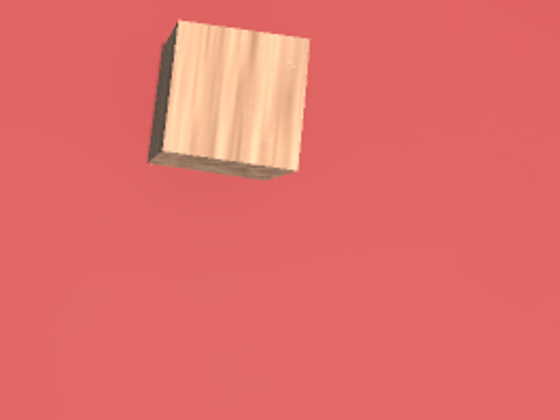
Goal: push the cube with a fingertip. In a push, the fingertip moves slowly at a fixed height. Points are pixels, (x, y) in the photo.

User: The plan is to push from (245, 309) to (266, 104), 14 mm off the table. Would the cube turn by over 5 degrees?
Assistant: Yes.
